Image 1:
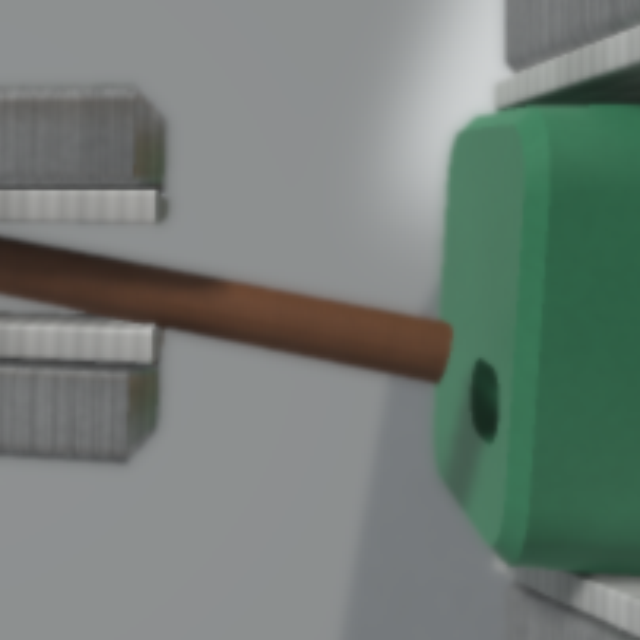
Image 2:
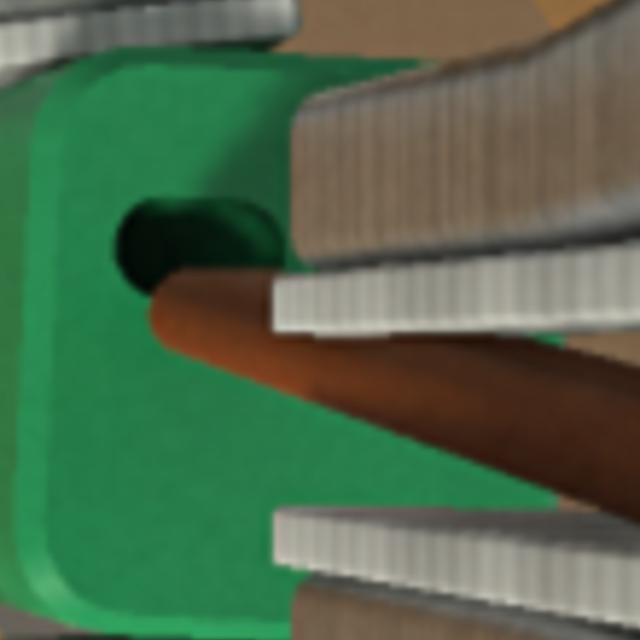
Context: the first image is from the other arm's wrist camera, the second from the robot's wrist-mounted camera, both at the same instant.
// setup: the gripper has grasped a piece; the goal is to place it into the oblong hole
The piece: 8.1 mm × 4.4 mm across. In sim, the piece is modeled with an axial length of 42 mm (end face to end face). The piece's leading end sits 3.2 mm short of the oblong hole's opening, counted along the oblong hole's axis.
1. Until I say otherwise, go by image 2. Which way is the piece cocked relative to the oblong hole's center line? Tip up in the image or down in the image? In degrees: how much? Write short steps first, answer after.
Tip at [226, 311]
30 mm back along its center line: [584, 424]
If it were straight, that would be at [593, 288]
The difference has a component of 135.1 px down in the image
At about 26.4 px/mm, that's 135.1 / 26.4 = 5.1 mm
Its tail end leans asin(5.1 / 30) = 10° that way, so its tip points up in the image
Answer: 10 deg up
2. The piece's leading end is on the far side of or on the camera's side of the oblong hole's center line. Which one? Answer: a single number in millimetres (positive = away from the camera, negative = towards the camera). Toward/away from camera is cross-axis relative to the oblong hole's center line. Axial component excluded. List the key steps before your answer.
Image 2: tip at [226, 311], oblong hole at [199, 249]
Image 1: tip at [438, 351], oblong hole at [484, 400]
Let g be the gap along the axis, d the offset away from image 2's camera, and s the offset downward in image 2
s ≈ 3.4 mm
In image 2 it looks 0.9 mm out along the axis: 0.42 g + 0.91 d - 0.03 s = 0.9
In image 1 it looks 3.0 mm out along the axis: 0.98 g + 0.2 d - 0.01 s = 3.0
Solving: g = 3.2 mm, d = -0.4 mm
Answer: -0.4
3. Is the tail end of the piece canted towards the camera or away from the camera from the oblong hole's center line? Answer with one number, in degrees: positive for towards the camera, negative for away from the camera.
1
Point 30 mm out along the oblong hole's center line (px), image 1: [65, 381]
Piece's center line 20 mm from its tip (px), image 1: [160, 296]
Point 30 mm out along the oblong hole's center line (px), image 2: [542, 205]
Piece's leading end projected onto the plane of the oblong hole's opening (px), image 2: [198, 313]
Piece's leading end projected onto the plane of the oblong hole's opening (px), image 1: [486, 353]
